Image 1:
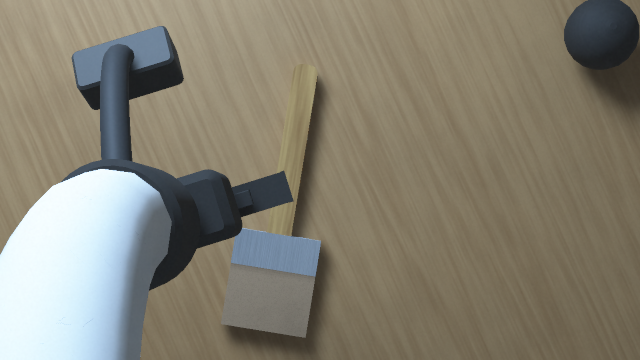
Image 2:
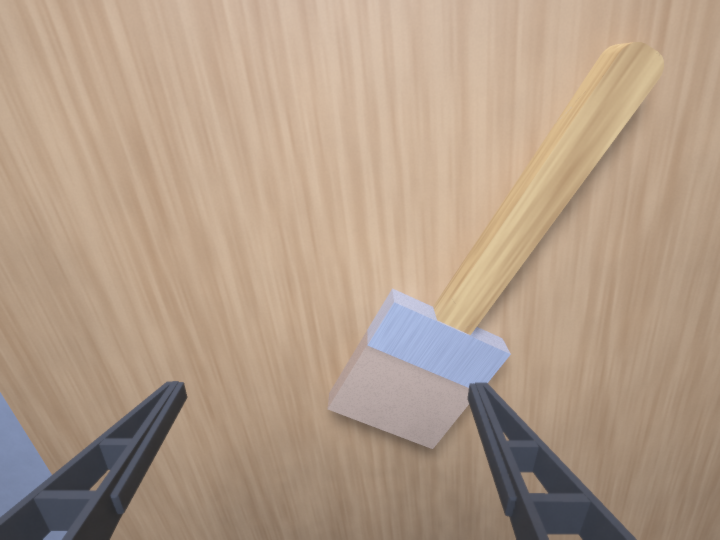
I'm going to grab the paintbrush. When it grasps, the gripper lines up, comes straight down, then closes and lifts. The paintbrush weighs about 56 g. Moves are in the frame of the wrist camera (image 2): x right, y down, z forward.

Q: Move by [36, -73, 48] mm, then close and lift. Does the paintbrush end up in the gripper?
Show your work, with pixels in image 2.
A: Open fingertips: [328, 169] and [528, 169]
Their height above the table: 7 mm
Way in: a finger hits the paintbrush at [535, 175].
Answer: No.

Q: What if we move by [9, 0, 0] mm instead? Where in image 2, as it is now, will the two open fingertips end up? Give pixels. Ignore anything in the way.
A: [219, 389] and [501, 390]

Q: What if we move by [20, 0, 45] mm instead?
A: [286, 355] and [489, 356]

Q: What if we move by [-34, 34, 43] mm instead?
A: [144, 444] and [349, 445]

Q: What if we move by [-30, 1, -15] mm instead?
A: [38, 412] and [362, 414]
